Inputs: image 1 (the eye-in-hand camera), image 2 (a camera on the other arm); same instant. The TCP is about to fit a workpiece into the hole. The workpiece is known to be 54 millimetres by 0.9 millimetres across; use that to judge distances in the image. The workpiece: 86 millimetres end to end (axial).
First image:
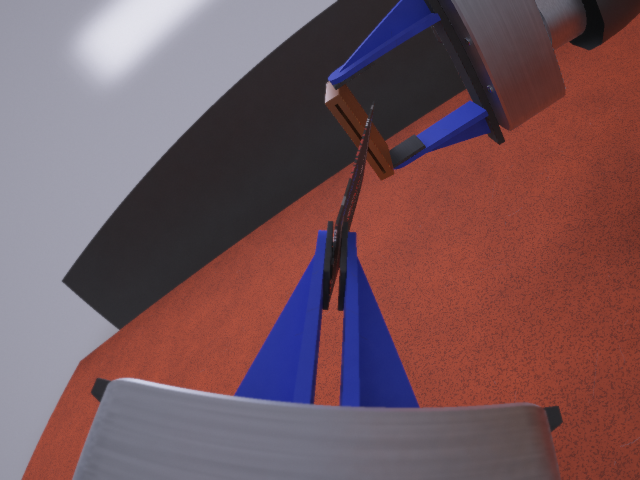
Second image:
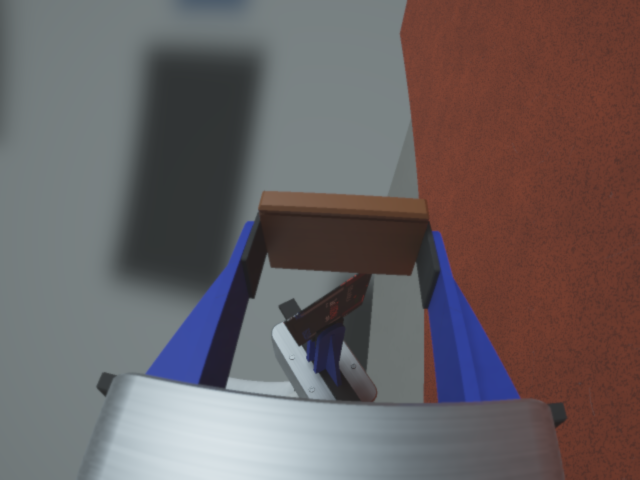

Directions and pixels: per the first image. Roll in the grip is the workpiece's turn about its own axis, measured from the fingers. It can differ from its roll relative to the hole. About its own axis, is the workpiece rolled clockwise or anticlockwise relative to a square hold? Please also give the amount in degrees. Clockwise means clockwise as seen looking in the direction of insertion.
2° clockwise
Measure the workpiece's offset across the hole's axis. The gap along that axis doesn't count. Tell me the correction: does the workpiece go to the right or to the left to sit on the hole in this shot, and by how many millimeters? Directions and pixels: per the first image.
To the left, 3.0 millimeters
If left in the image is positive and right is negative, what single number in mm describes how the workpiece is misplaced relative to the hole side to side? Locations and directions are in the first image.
-3.0 mm
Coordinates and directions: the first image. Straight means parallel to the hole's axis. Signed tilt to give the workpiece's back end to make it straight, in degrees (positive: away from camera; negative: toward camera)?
-6°
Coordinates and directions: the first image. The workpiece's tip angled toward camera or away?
toward
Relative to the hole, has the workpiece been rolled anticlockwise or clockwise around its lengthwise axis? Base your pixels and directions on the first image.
Clockwise
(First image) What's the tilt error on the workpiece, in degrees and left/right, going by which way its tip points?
14° right
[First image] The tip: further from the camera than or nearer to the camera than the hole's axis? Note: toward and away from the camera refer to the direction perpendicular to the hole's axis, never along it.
Nearer
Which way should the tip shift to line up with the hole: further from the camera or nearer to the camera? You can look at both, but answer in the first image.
Further
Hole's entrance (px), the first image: (362, 140)
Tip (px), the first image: (367, 143)
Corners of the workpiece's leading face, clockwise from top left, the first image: (372, 103), (374, 103), (363, 178), (361, 178)
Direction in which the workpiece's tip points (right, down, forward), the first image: [0.25, -0.75, 0.61]
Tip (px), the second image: (330, 292)
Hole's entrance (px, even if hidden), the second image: (341, 263)
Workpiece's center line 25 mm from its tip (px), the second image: (330, 304)
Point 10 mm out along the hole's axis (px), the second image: (340, 275)
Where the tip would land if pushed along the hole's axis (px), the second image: (330, 272)
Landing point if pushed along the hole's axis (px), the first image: (365, 130)
